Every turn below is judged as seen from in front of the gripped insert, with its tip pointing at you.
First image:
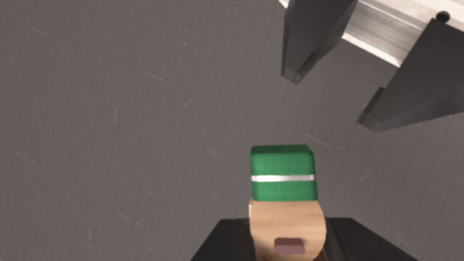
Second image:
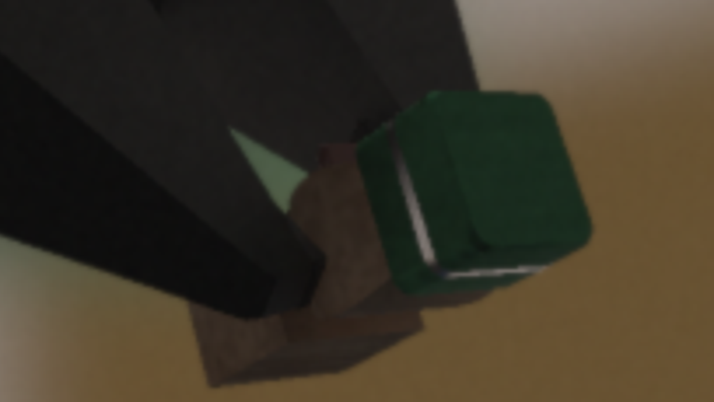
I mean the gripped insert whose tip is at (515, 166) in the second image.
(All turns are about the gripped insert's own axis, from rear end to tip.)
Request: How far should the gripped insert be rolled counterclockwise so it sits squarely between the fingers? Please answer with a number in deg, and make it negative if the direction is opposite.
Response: 9.0
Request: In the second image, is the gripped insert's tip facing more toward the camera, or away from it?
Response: toward
